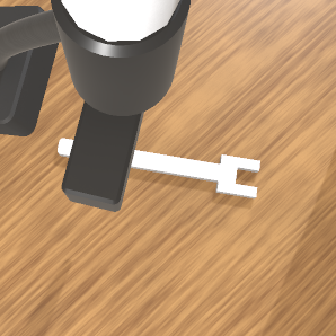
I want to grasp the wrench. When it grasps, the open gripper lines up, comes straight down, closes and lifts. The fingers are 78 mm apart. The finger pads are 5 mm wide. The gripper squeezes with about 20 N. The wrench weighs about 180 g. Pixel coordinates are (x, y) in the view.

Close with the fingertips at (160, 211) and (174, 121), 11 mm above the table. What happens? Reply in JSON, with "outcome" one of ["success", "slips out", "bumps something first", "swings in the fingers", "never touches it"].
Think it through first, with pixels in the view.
Way in: clear.
Between the pads: nothing. They close 3 mm short of it.
Answer: {"outcome": "never touches it"}
